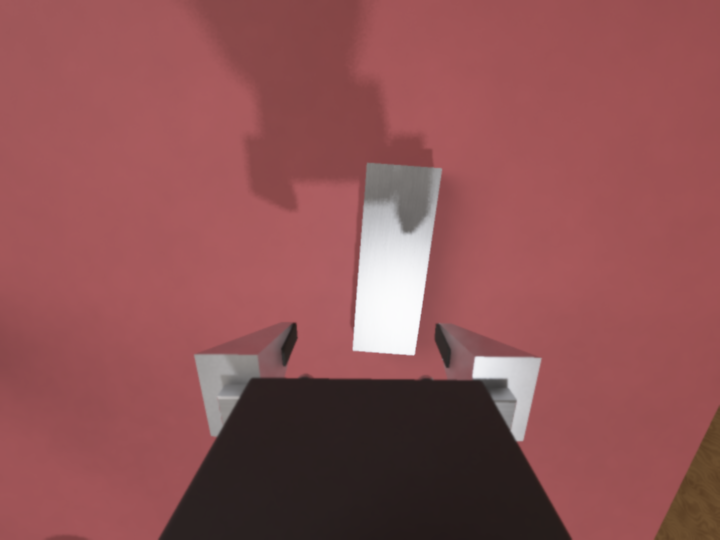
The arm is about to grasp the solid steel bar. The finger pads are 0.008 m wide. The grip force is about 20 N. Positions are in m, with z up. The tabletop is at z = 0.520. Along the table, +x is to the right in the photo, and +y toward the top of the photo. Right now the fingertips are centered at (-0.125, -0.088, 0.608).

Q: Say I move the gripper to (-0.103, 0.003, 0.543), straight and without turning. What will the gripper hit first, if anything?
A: Nothing

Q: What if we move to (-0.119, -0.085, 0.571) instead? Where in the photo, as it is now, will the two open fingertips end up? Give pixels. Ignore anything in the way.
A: (322, 293) and (431, 294)

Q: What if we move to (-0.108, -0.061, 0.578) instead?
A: (338, 255) and (458, 256)

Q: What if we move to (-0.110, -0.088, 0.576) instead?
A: (336, 301) and (448, 301)

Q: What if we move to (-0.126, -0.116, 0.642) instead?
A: (278, 443) and (445, 445)

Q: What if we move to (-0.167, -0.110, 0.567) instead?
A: (246, 326) and (347, 327)

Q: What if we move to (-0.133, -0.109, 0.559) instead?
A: (303, 320) and (401, 321)

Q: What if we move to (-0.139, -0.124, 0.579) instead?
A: (288, 359) and (394, 360)
